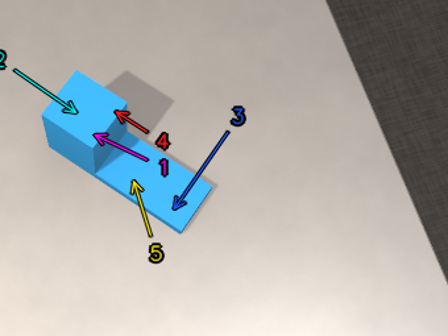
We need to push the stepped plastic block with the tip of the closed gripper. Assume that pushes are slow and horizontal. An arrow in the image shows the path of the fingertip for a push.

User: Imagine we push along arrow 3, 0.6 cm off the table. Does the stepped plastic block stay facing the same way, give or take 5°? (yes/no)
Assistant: no
